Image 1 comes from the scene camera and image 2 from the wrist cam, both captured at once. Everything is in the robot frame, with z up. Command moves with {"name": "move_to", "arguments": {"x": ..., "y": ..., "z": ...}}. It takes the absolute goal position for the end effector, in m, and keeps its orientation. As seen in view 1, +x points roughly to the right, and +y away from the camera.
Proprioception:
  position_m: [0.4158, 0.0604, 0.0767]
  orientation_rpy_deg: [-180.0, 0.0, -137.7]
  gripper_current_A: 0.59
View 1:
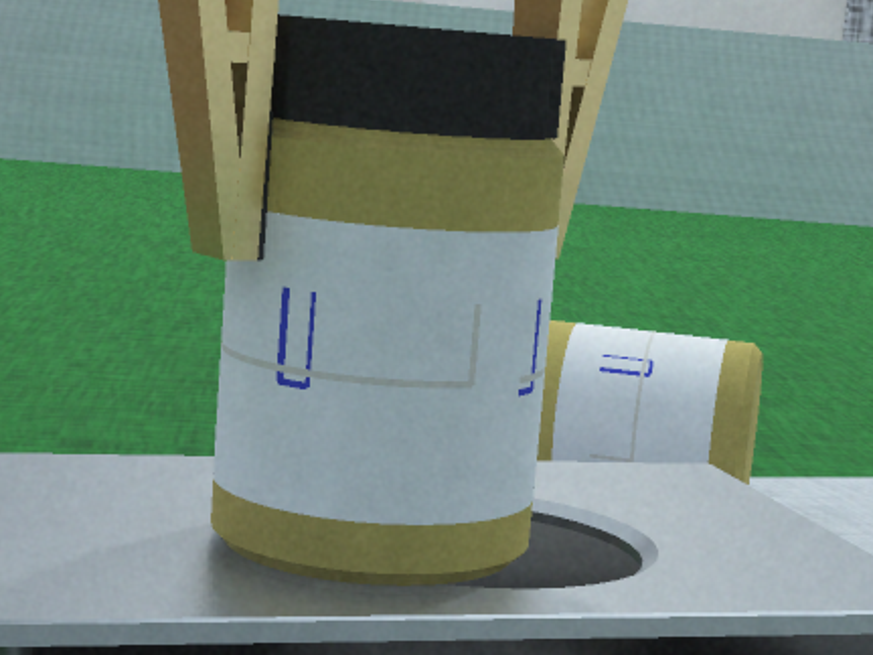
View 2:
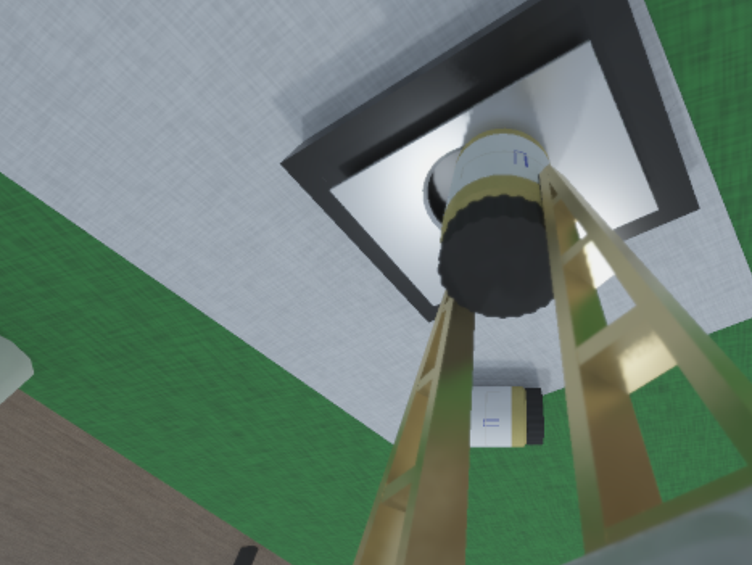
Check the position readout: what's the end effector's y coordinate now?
0.0604 m
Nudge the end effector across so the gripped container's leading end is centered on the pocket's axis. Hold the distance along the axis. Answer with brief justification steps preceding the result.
Now at [0.4158, 0.0604, 0.0767]
Move by [0.0119, 0.0113, 0.0000]
x: 0.4158 + 0.0119 = 0.4277
y: 0.0604 + 0.0113 = 0.0717
z: 0.0767 + 0.0000 = 0.0767
Answer: {"name": "move_to", "arguments": {"x": 0.4277, "y": 0.0717, "z": 0.0767}}
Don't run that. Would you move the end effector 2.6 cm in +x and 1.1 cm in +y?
{"name": "move_to", "arguments": {"x": 0.4418, "y": 0.0714, "z": 0.0767}}
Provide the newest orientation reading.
[-180.0, 0.0, -137.7]
